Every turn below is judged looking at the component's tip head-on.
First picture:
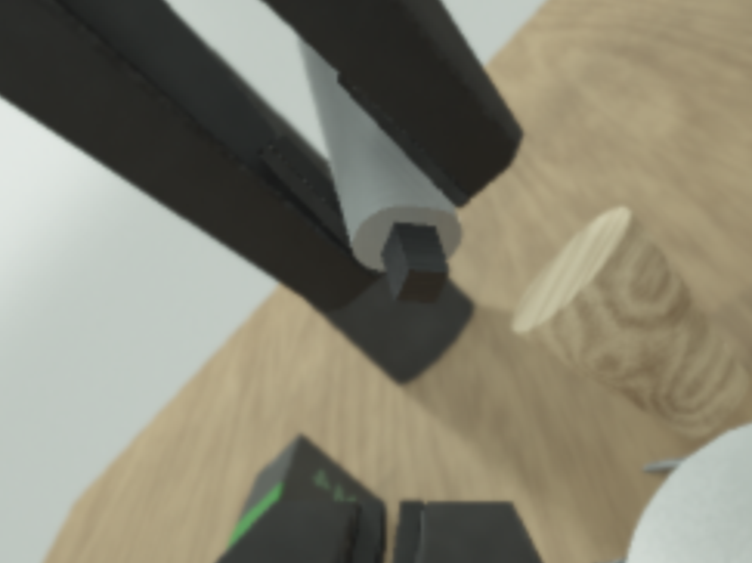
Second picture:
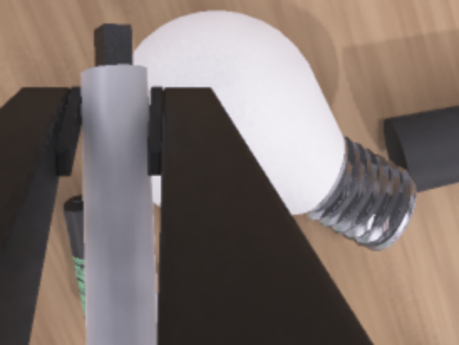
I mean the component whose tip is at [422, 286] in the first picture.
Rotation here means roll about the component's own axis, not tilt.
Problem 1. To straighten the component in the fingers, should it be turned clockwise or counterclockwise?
Clockwise
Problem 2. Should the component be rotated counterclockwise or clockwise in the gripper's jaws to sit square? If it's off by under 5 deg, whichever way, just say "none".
Clockwise
